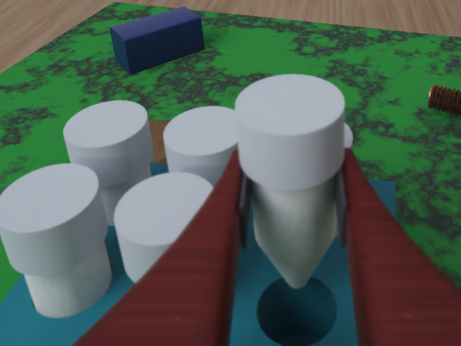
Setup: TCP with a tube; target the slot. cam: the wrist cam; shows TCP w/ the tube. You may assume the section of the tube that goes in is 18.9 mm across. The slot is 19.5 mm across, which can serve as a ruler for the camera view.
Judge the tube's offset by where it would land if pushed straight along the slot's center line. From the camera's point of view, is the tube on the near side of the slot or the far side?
The far side.
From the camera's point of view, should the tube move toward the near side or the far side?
Toward the near side.
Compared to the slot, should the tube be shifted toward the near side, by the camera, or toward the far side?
Toward the near side, 5.0 mm.
